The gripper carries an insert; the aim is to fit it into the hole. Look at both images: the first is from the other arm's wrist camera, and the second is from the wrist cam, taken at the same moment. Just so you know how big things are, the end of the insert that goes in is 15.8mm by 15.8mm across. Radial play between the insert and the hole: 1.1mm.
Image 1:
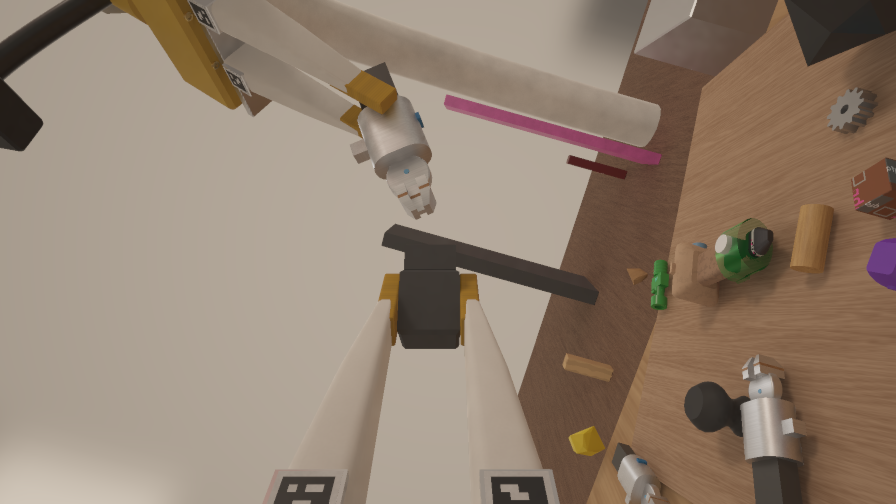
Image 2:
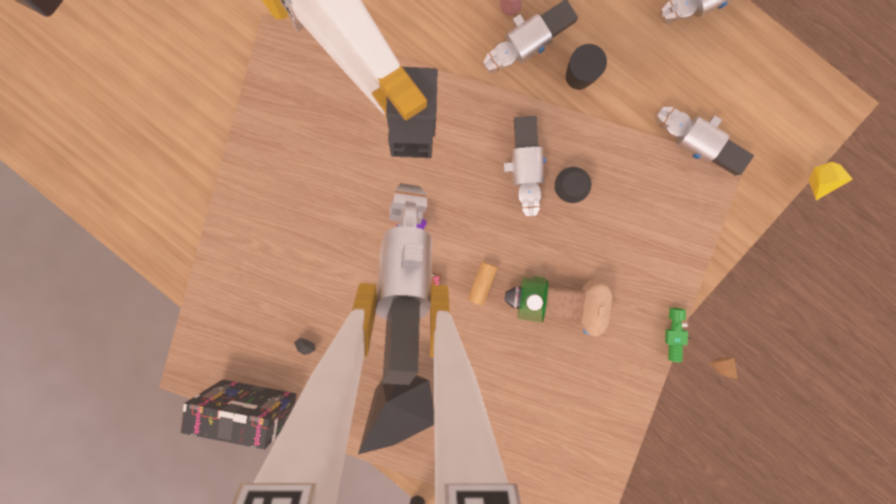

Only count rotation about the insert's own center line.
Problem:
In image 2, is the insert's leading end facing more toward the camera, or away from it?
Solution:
away

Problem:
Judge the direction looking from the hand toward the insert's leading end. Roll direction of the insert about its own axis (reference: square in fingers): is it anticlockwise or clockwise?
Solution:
clockwise
